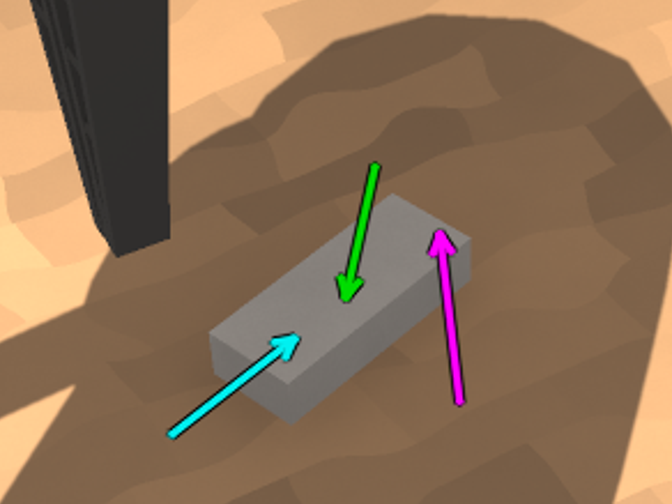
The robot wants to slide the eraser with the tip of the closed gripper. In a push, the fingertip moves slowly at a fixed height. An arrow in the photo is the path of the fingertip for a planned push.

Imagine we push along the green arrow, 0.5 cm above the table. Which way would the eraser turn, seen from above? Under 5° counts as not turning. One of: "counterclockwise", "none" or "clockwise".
clockwise
